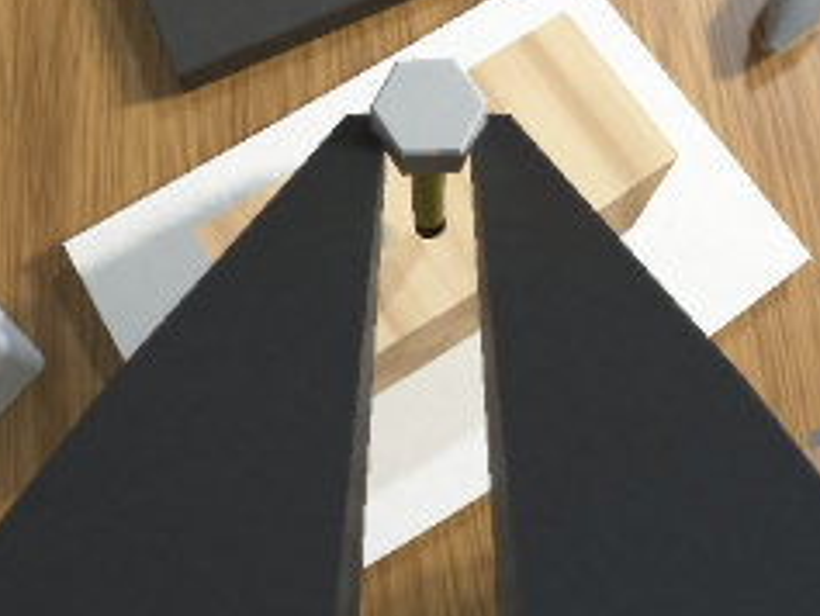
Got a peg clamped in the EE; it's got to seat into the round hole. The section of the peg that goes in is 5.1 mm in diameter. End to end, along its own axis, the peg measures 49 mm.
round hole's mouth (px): (428, 223)
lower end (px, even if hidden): (428, 214)
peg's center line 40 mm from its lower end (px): (428, 131)
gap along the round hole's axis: 5 mm
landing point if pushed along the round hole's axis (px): (428, 223)
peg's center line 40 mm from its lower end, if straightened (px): (428, 128)
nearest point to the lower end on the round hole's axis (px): (428, 214)
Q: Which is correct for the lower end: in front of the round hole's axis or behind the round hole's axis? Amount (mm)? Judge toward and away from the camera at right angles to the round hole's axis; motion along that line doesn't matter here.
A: 0 mm
